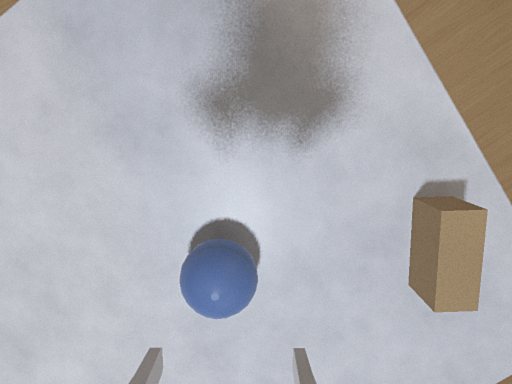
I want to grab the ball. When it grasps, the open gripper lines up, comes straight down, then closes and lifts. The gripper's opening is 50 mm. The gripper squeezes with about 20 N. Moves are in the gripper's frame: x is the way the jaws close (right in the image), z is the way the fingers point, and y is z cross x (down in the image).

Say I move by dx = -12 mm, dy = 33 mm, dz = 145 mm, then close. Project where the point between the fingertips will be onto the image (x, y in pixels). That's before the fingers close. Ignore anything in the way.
[226, 275]

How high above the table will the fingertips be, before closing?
50 mm

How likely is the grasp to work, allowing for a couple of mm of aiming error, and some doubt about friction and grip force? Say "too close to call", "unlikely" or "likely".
unlikely
